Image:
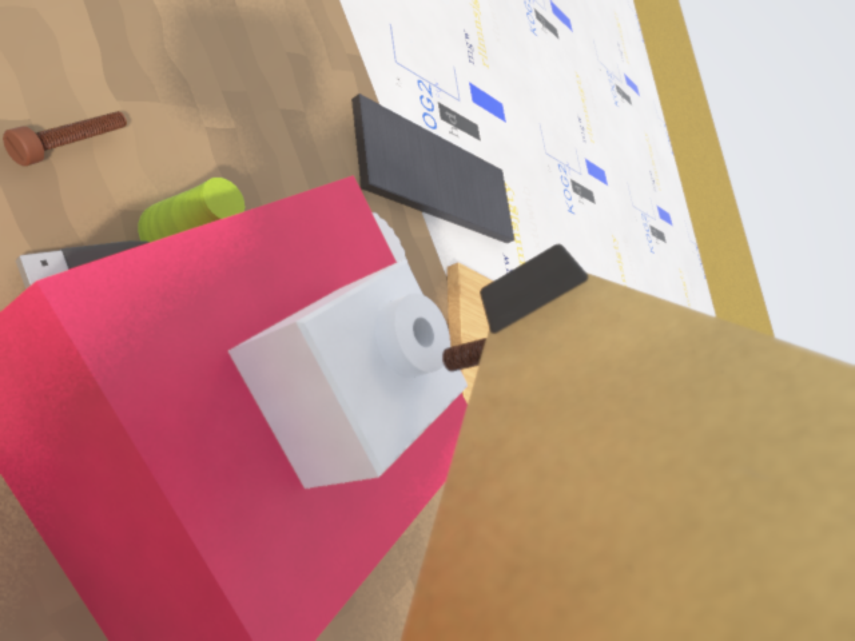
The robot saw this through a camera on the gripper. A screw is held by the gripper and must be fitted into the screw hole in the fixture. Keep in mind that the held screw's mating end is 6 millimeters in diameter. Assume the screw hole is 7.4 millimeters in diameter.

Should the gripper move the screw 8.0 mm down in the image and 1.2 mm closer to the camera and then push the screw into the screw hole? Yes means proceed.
No. That move goes the wrong way. Shift the screw 8.0 mm up in the image and 1.2 mm closer to the camera. Then guide it straight in.
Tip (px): (449, 359)
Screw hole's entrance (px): (423, 332)
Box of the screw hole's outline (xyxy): [412, 317, 434, 347]
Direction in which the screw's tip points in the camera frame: [-0.75, 0.23, 0.62]
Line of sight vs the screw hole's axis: 51 degrees
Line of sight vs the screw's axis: 52 degrees
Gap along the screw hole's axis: 3.9 mm
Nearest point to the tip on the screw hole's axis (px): (436, 328)
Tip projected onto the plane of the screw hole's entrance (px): (436, 363)
